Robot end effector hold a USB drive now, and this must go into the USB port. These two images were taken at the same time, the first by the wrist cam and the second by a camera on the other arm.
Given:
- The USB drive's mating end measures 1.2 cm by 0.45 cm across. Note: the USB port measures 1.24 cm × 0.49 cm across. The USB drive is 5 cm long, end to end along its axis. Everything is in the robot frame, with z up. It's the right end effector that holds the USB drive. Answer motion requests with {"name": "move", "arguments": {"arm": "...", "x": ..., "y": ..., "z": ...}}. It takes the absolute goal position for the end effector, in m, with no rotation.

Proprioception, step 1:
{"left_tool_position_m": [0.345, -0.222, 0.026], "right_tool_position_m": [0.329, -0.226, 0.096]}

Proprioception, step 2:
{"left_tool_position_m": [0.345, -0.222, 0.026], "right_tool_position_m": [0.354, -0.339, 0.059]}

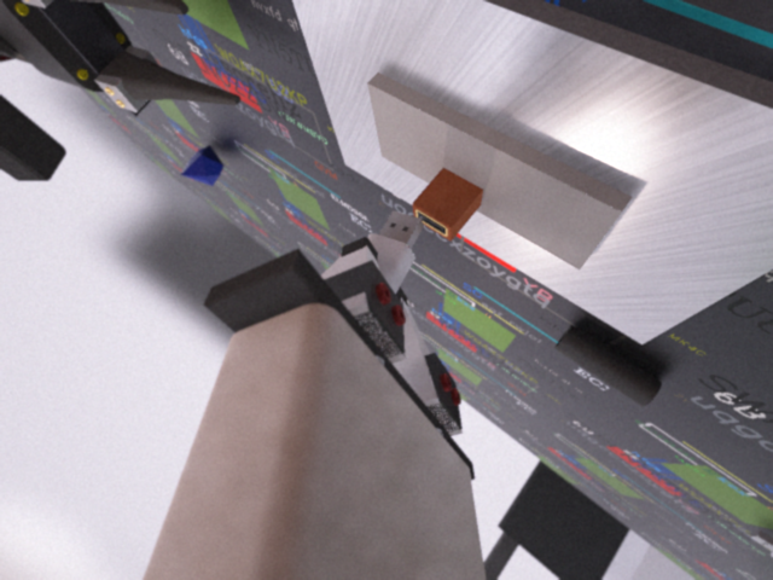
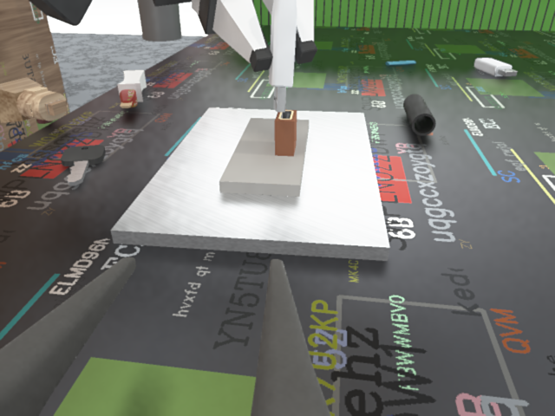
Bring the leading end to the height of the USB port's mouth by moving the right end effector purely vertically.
{"name": "move", "arguments": {"arm": "right", "x": 0.354, "y": -0.339, "z": 0.055}}
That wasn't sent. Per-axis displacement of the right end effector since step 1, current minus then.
[0.025, -0.113, -0.037]
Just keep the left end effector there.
{"name": "move", "arguments": {"arm": "left", "x": 0.345, "y": -0.222, "z": 0.026}}
